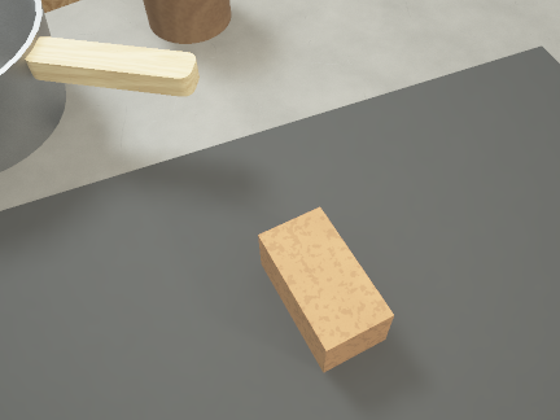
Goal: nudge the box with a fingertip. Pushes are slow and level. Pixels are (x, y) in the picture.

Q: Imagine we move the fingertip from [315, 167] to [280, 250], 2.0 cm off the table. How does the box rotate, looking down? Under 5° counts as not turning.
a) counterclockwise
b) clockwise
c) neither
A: a
